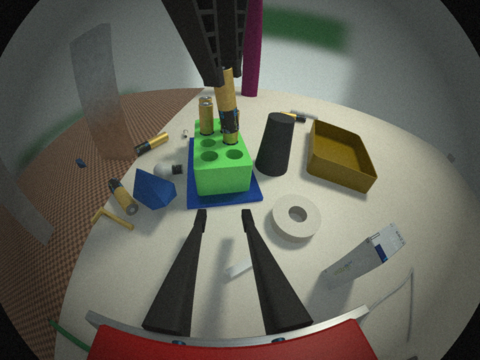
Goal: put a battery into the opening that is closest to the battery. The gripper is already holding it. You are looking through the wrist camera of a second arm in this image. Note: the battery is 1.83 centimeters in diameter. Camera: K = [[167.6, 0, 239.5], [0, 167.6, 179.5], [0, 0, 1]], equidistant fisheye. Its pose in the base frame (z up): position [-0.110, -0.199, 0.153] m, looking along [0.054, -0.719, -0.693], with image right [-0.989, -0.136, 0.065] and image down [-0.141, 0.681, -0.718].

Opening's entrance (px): [234, 154]
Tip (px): [230, 129]
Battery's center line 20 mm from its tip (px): [228, 112]
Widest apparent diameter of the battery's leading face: 17 px
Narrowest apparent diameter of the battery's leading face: 9 px
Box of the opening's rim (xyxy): [225, 149, 243, 159]
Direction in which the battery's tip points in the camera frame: [0.09, 0.62, 0.78]
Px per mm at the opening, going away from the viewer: 0.5
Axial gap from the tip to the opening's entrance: 28 mm
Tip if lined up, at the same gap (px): [235, 131]
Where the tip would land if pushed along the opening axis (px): [229, 150]

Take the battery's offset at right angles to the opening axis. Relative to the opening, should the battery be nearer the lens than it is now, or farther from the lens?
Nearer

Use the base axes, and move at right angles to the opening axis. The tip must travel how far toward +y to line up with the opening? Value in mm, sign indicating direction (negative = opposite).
5

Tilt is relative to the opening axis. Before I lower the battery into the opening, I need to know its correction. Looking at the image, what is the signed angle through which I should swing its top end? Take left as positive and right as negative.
-9°

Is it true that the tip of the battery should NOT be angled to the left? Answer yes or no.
no

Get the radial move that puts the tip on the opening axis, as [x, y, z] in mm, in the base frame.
[-6.0, 5.2, 0.0]

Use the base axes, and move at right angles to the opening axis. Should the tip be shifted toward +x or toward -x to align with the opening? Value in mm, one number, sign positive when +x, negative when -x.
-6

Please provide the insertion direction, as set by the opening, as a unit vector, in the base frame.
[0.00, 0.00, -1.00]

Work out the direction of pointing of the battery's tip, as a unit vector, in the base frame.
[-0.14, -0.15, -0.98]

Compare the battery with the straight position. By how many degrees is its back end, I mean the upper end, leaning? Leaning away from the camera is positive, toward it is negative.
-8°

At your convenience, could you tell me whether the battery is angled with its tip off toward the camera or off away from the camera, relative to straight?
Away
